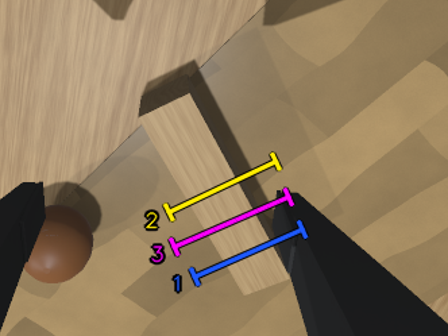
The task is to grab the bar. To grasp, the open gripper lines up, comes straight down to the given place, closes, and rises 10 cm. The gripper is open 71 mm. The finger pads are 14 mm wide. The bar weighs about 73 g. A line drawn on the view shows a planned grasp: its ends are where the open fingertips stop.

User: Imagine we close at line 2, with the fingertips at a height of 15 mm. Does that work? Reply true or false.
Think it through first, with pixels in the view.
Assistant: Open fingertips: [169, 212] and [275, 161]
Way in: clear.
The fingers overlap it by 15 mm from their tips.
Width at the pads: 29 mm
Once gripped, the pads press on it head-on.
Weight: about 73 g
Center of mass: [216, 188], 1 mm horizontally from the middle of where it's gripped
The pads can hold that.
Answer: true
